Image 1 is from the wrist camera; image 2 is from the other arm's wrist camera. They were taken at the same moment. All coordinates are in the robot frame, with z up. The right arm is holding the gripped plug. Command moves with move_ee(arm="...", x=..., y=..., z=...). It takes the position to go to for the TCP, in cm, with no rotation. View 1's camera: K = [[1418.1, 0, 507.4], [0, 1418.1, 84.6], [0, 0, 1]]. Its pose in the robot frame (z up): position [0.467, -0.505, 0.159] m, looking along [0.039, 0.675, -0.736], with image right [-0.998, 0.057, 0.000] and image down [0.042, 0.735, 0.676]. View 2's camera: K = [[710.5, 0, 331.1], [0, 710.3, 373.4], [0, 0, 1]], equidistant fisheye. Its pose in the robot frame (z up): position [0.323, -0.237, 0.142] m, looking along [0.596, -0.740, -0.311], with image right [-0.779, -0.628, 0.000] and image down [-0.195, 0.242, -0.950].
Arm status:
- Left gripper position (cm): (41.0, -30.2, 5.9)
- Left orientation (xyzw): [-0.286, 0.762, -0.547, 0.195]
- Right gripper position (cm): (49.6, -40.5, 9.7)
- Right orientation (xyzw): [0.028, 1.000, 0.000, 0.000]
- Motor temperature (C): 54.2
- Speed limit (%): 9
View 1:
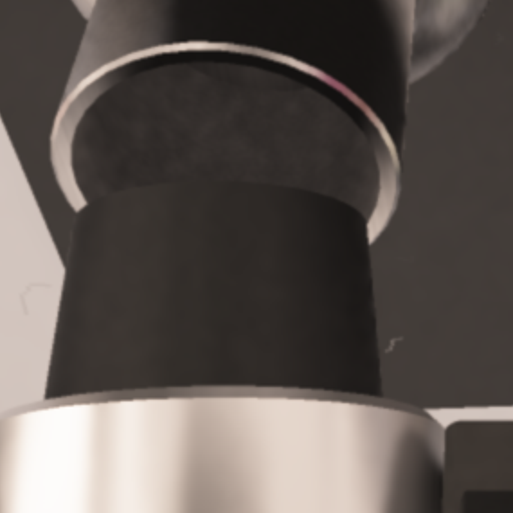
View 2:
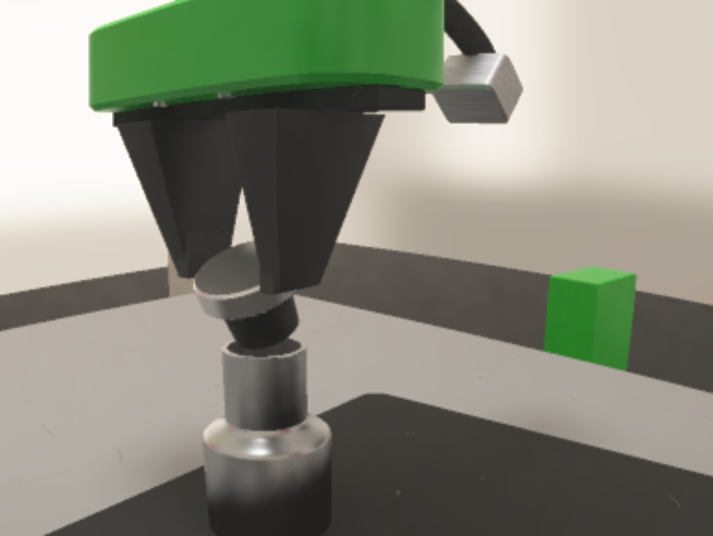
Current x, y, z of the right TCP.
(49.6, -40.5, 9.7)

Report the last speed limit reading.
9%

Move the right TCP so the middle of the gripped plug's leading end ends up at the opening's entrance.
move_ee(arm="right", x=49.7, y=-40.4, z=9.0)
